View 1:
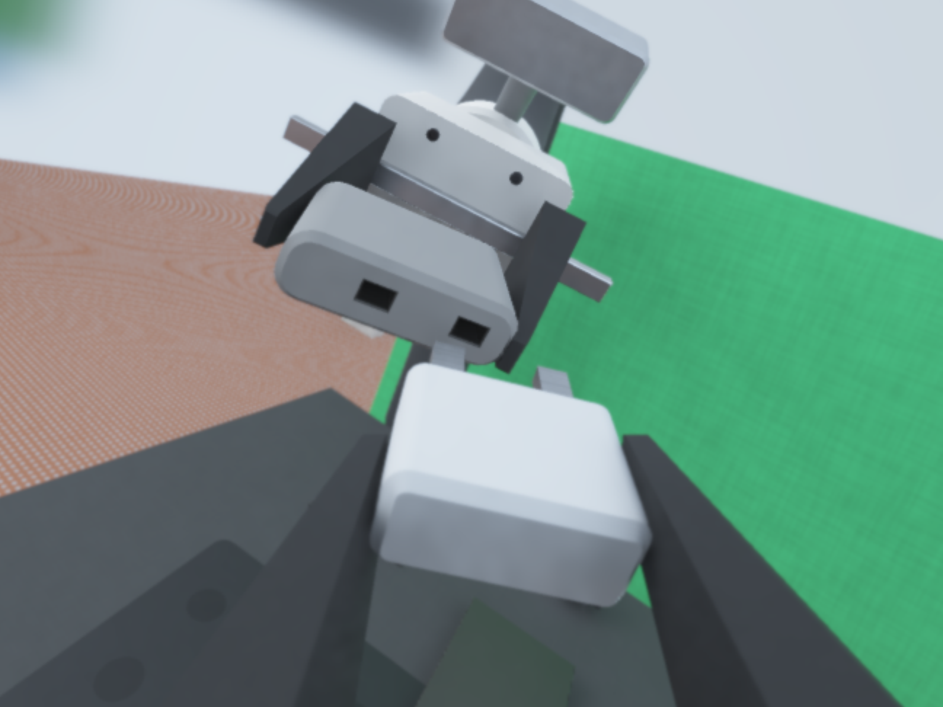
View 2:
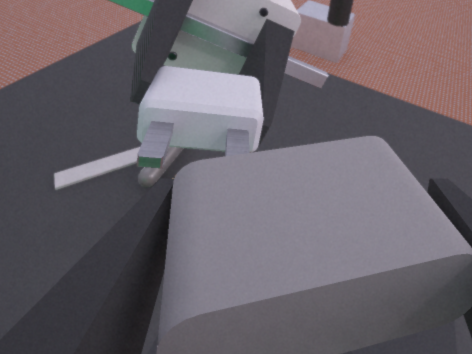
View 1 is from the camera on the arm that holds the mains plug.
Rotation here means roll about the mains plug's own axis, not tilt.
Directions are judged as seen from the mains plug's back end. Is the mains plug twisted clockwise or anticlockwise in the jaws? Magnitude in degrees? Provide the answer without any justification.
15.9° clockwise
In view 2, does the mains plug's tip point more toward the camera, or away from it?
toward
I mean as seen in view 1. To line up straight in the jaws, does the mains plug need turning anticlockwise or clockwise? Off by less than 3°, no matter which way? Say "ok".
anticlockwise
